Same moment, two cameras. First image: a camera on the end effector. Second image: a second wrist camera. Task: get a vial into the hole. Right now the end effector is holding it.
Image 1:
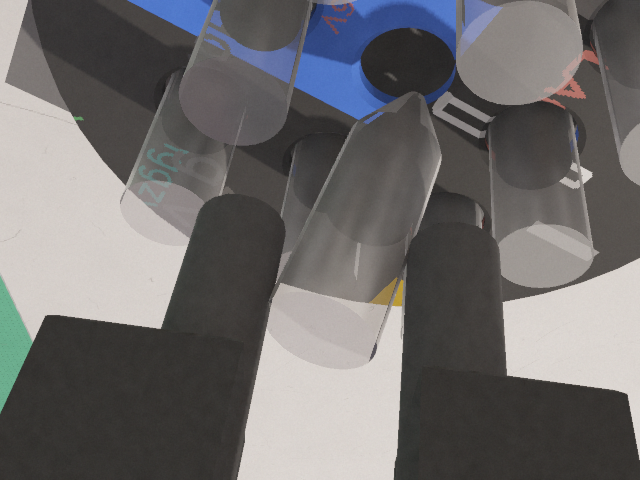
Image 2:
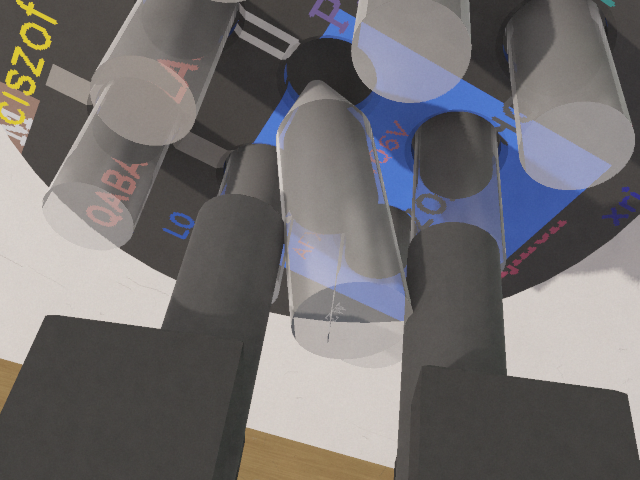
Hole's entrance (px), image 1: (406, 73)
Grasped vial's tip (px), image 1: (414, 100)
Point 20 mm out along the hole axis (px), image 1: (401, 141)
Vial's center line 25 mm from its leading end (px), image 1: (379, 187)
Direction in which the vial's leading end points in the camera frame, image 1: [0.32, -0.69, 0.65]
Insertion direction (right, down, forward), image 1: [0.12, -0.73, 0.67]
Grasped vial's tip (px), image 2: (316, 89)
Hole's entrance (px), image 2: (329, 83)
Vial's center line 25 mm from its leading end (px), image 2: (329, 174)
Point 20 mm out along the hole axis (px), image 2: (317, 145)
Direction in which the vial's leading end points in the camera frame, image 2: [-0.09, -0.70, 0.70]
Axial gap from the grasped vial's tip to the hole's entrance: 5.6 mm
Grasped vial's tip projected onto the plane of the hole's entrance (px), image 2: (319, 73)
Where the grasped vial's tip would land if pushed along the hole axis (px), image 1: (415, 83)

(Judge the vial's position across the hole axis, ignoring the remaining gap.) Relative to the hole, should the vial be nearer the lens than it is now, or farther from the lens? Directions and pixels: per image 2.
Farther

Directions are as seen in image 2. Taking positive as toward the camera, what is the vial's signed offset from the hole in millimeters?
+1.8 mm

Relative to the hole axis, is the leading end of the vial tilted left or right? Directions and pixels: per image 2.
Left

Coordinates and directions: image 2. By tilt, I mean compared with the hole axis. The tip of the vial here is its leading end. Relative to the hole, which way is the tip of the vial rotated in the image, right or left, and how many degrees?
Left, 12 degrees
